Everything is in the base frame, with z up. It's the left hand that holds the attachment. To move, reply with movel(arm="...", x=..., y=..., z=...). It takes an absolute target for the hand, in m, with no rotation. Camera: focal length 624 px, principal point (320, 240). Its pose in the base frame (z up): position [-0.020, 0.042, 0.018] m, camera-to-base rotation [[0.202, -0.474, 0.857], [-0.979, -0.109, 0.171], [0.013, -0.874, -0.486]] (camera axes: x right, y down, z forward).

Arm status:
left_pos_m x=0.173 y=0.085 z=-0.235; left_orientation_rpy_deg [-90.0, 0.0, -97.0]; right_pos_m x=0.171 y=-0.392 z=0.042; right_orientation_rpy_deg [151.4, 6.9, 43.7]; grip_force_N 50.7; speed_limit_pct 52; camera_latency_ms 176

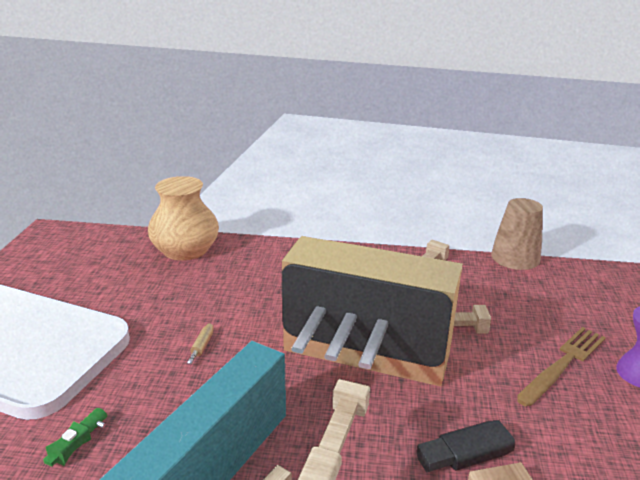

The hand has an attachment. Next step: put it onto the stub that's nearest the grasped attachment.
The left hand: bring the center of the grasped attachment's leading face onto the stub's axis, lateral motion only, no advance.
movel(arm="left", x=0.173, y=0.085, z=-0.235)
